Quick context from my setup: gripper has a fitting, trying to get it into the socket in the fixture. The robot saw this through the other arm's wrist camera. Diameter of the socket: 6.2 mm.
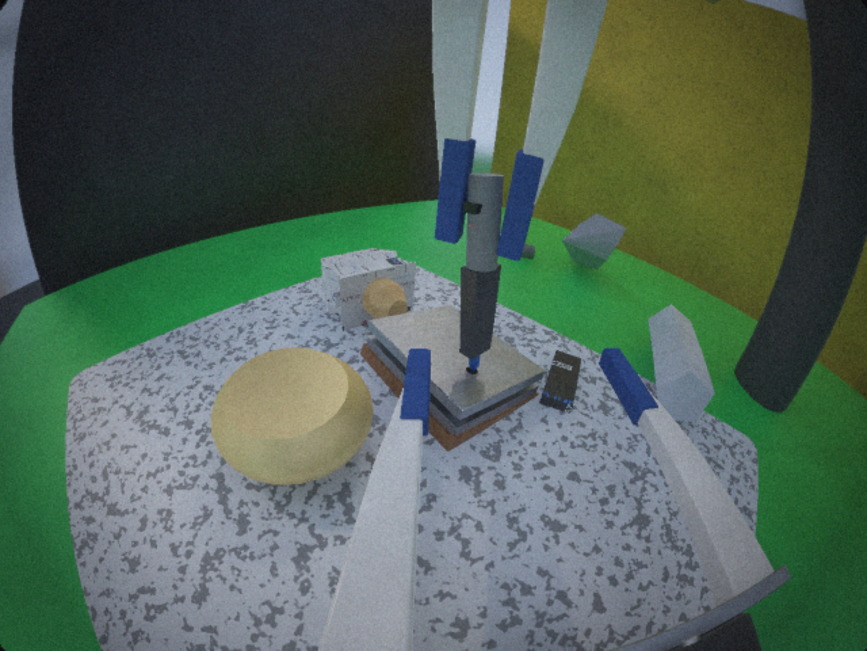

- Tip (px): [473, 368]
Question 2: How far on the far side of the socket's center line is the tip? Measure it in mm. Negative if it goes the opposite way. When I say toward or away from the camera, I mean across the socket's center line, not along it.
+1.7
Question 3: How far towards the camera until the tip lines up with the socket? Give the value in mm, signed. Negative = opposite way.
+1.7
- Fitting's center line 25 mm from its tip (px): [477, 325]
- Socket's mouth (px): [471, 370]
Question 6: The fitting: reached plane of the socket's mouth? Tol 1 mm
Yes
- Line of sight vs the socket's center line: 56 degrees
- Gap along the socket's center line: 0.4 mm
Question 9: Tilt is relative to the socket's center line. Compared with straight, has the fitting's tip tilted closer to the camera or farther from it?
Farther from the camera.
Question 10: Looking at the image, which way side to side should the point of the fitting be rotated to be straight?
Left
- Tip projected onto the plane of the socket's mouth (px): [473, 368]
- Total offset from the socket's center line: 1.8 mm
